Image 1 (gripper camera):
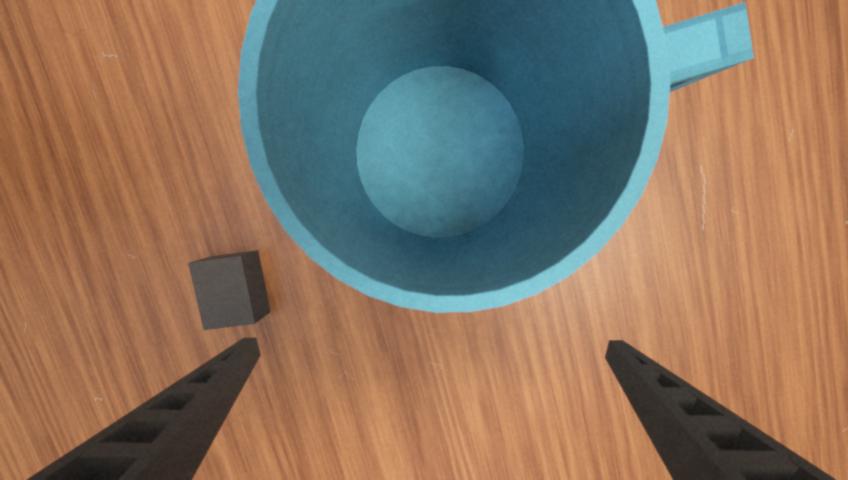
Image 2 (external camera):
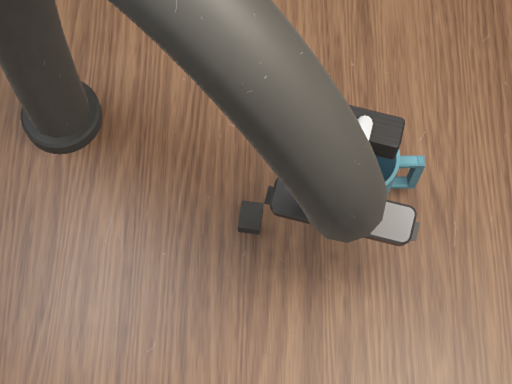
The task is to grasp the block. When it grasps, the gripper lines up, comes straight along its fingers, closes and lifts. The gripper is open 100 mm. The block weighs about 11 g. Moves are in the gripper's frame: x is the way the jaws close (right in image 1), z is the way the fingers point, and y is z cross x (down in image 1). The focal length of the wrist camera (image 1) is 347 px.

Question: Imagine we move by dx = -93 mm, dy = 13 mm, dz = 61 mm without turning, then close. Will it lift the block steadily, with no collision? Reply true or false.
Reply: true

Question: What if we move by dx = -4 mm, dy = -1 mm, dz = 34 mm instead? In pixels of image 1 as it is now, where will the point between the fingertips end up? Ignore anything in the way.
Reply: [419, 284]

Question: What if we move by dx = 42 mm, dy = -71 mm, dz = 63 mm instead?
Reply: [545, 80]
